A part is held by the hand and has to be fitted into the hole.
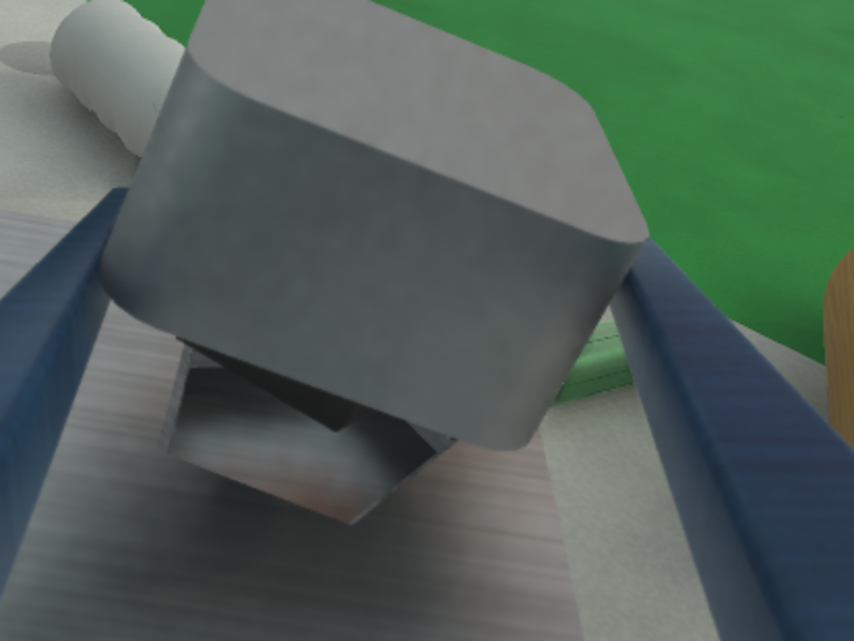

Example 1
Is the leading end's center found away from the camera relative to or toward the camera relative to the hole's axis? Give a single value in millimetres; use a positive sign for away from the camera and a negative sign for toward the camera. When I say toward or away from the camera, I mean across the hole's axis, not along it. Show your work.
Leading end at [297, 332], hole at [304, 409]
Gap along the axis ≈ 8.6 mm
Pushed straight in, it lands at [285, 399]
Its miss has a component of 5.7 px away from the camera
Scale that way ≈ 5.59 px/mm
Offset = 5.7 / 5.59 = 1.0 mm
Answer: 1.0
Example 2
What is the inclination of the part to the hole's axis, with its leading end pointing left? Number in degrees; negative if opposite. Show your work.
Leading end at [297, 332]
30 mm back along its center line: [414, 87]
If it were straight, that would be at [347, 68]
The difference has a component of 69.2 px right
At about 10.29 px/mm, that's 69.2 / 10.29 = 6.7 mm
Its back end leans asin(6.7 / 30) = 13° that way, so its leading end points left
Answer: 13
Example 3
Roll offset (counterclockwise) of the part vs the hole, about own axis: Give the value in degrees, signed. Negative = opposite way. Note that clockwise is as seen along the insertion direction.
0
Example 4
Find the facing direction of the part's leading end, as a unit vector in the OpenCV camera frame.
[-0.39, 0.86, 0.32]
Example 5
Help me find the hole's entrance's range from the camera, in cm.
13.5 cm
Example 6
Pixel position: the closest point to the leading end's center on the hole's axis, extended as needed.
[317, 341]
